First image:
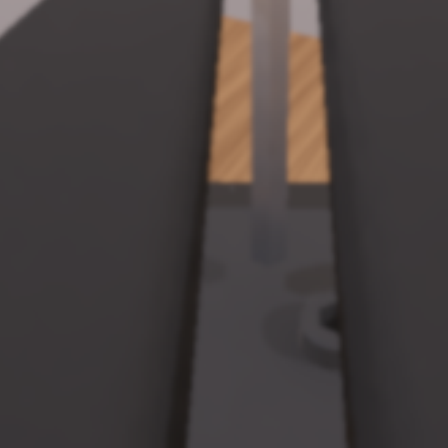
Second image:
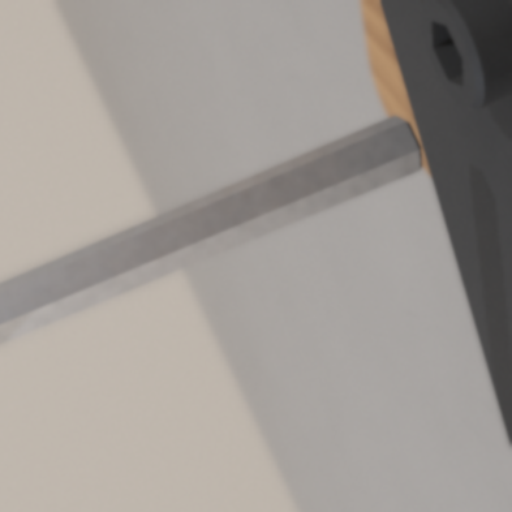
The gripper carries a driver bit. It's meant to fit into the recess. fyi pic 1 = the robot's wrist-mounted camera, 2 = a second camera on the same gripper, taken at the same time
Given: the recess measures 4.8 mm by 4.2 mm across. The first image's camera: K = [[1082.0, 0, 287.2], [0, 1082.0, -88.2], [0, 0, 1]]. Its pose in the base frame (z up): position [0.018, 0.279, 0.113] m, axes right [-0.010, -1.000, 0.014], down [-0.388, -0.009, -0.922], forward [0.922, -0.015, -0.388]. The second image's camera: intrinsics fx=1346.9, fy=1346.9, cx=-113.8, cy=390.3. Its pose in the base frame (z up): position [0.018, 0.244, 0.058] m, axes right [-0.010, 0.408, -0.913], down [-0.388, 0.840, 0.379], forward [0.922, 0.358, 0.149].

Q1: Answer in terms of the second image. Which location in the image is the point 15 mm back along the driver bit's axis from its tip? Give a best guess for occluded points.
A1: (212, 224)
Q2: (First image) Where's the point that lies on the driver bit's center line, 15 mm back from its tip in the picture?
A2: (269, 141)
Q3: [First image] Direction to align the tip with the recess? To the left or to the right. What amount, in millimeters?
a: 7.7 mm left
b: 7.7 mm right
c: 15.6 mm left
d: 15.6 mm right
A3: b
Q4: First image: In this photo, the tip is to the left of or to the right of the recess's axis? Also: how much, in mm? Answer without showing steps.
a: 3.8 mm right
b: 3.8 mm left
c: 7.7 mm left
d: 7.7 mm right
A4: c
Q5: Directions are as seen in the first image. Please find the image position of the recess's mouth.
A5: (338, 317)
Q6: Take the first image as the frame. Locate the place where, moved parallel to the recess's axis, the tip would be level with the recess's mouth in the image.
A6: (268, 265)
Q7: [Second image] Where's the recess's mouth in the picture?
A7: (447, 53)
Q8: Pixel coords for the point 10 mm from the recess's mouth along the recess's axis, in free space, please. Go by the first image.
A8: (342, 240)
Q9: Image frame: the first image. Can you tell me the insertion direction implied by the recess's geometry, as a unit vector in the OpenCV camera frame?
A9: [-0.01, 0.92, 0.39]
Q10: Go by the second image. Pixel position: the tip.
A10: (411, 141)
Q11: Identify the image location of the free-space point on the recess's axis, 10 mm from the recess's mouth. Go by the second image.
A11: (298, 117)
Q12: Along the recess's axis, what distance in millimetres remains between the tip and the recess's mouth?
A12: 1.4 mm
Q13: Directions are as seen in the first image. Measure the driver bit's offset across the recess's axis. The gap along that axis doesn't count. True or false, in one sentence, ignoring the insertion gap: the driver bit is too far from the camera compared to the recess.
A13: True, it is too far from the camera.
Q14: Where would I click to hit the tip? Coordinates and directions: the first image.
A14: (268, 254)
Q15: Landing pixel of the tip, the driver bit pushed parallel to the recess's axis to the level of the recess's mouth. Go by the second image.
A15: (430, 133)
